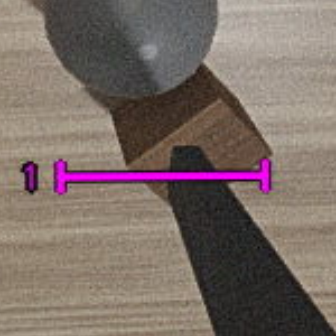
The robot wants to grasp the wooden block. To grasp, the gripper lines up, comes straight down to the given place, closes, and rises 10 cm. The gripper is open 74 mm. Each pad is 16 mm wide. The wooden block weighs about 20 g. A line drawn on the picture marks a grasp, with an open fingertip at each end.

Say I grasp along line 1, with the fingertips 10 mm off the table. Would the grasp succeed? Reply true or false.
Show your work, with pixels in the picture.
Open fingertips: (60, 177) and (265, 175)
Way in: clear.
The fingers overlap it by 21 mm from their tips.
They meet a corner or a slope.
That's too steep for friction to hold.
Answer: false
